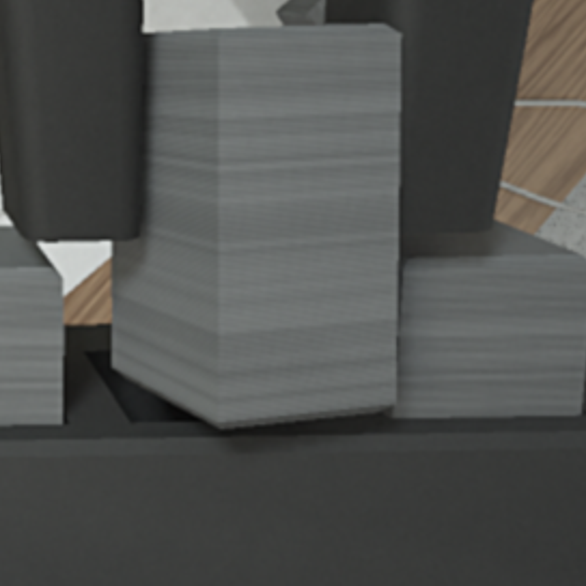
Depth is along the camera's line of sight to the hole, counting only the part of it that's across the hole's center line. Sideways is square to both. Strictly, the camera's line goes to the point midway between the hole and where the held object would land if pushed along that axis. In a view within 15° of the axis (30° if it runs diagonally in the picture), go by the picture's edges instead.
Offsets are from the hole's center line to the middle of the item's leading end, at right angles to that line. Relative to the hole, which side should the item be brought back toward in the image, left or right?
Left
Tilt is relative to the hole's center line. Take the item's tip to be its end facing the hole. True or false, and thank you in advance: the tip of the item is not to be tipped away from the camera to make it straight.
False
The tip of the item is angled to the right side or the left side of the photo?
It is angled to the right side.
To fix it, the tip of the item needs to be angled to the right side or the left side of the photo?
It needs to be angled to the left side.
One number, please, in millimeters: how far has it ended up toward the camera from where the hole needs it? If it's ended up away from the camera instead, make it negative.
+9.0 mm
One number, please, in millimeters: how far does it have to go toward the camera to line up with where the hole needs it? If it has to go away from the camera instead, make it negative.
-9.0 mm
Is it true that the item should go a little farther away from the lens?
Yes
